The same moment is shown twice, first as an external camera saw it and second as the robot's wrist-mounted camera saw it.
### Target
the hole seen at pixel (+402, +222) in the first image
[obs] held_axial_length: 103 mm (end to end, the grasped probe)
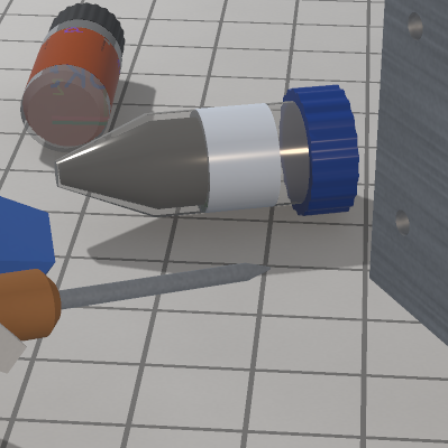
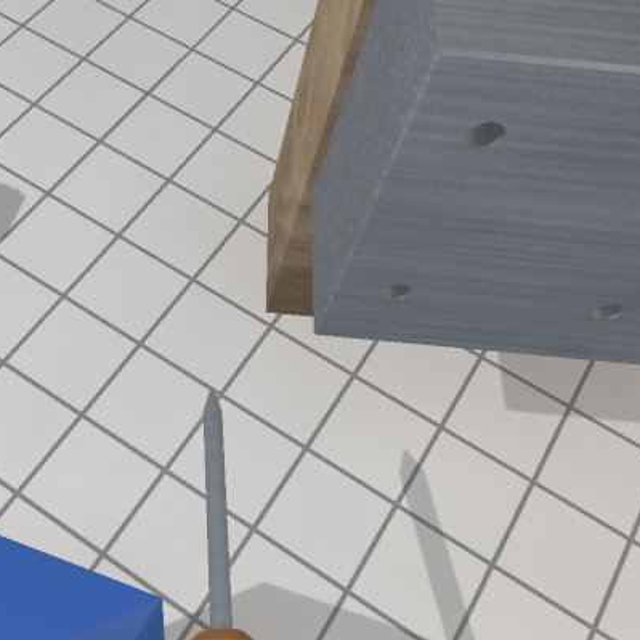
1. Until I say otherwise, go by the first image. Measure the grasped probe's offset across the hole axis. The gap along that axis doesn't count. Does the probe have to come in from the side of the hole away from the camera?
Yes

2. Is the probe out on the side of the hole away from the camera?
Yes

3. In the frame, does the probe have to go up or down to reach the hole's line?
It has to go up in the frame.

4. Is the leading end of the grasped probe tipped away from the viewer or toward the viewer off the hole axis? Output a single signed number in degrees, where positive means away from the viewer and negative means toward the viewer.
7

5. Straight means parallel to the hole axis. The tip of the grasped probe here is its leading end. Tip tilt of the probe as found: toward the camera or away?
As found, the tip is tilted 7° away from the camera.

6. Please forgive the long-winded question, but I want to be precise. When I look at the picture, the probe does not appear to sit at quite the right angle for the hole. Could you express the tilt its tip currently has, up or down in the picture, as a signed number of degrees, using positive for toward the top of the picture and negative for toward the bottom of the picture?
-3°
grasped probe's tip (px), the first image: [269, 268]
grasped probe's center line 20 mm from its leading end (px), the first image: [162, 284]
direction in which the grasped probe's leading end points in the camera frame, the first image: [0.87, -0.13, 0.48]
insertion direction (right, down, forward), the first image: [0.90, -0.20, 0.38]
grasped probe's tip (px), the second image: [211, 388]
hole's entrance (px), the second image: [397, 292]
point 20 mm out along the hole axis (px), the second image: [406, 416]
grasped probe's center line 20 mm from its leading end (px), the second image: [216, 502]
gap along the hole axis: 0.9 cm
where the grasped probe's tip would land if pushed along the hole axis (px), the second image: [214, 338]
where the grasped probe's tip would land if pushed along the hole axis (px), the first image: [319, 257]

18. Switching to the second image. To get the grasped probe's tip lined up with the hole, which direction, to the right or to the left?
right

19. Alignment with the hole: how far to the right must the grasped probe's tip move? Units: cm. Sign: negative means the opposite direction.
2.8

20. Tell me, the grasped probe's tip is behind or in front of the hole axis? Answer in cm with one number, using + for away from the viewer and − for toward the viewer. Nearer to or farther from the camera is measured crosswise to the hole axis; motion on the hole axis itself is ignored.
1.2

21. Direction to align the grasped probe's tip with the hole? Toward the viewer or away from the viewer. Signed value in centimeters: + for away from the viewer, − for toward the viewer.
-1.2

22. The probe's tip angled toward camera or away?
away

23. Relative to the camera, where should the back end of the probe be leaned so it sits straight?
Away from the camera

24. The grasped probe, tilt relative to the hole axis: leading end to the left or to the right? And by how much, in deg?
5 degrees left

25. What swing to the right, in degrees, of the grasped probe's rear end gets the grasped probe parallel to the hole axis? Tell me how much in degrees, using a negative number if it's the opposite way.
-5
